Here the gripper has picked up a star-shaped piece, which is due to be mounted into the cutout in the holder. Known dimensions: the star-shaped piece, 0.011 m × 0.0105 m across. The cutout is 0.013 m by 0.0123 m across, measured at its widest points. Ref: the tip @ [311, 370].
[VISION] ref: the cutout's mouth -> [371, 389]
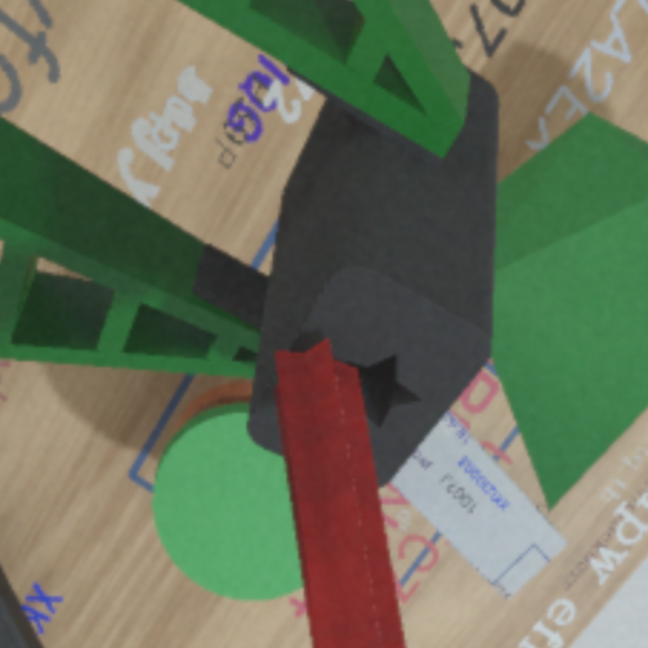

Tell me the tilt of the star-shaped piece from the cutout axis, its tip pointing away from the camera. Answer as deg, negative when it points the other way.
-5
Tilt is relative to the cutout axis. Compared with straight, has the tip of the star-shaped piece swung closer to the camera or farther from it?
closer
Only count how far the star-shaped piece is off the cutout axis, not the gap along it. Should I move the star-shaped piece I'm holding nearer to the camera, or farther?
I should move it farther.
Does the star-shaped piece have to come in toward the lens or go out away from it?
out
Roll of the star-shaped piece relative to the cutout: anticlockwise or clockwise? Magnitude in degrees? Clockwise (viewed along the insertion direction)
3 degrees anticlockwise
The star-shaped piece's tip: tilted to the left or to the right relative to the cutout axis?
left
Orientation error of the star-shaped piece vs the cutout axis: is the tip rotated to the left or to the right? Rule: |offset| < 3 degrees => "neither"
left
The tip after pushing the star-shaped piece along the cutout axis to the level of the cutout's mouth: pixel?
[312, 361]
